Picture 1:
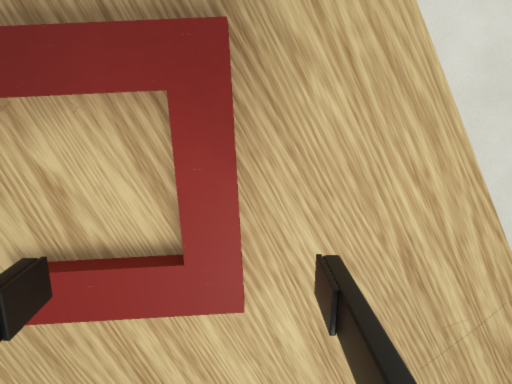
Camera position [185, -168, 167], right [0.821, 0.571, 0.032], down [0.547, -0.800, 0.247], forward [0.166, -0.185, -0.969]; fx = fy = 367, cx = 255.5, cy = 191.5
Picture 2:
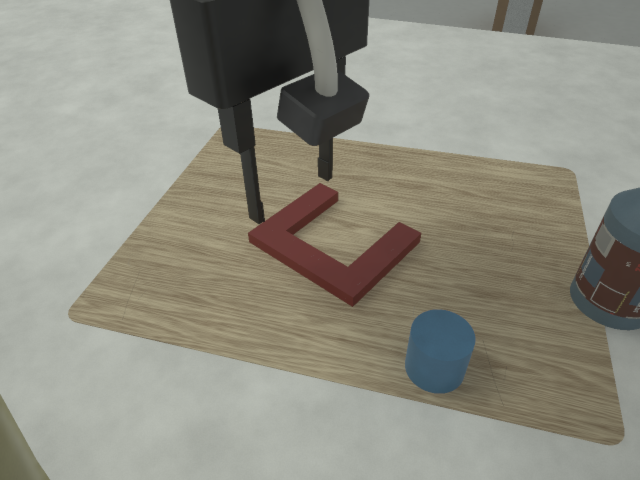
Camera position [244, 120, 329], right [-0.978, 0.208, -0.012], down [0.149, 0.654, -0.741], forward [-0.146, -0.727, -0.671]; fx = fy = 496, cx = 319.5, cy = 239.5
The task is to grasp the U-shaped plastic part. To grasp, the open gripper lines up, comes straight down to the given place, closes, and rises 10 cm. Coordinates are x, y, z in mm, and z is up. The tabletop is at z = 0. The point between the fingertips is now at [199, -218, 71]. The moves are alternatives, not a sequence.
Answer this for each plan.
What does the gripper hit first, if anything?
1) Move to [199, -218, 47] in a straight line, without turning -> Nothing
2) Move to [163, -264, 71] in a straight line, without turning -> Nothing
